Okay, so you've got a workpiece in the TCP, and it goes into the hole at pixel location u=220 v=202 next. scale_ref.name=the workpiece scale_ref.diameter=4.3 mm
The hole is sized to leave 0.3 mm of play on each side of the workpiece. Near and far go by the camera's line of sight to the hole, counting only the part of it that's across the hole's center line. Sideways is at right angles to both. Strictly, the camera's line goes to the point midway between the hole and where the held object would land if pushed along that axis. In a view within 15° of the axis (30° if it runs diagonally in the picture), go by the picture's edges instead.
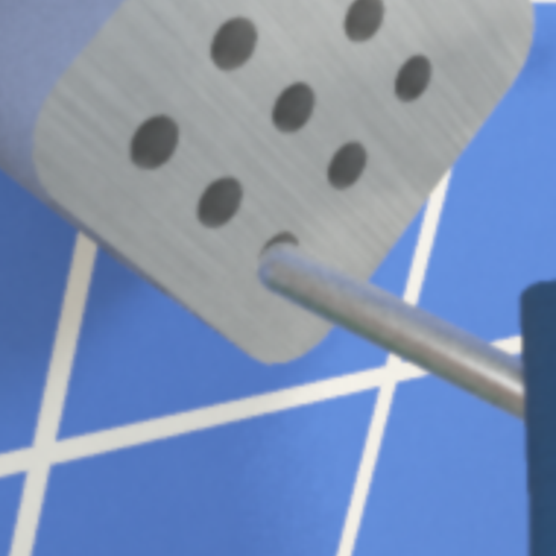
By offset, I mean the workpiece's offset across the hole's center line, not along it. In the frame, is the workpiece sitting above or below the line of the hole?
Below

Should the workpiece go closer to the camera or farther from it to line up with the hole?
Farther

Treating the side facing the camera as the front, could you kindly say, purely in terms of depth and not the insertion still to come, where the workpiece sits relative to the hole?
In front of it

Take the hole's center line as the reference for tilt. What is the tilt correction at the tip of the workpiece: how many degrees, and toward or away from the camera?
24° away from the camera

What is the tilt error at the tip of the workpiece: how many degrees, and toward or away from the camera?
24° toward the camera
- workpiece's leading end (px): (261, 257)
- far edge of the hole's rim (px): (236, 213)
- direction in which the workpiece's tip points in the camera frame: [-0.89, -0.40, 0.24]
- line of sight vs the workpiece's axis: 72°
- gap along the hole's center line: 0.0104 m
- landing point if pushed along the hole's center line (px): (185, 208)
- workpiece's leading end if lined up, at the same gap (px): (296, 250)
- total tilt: 24°
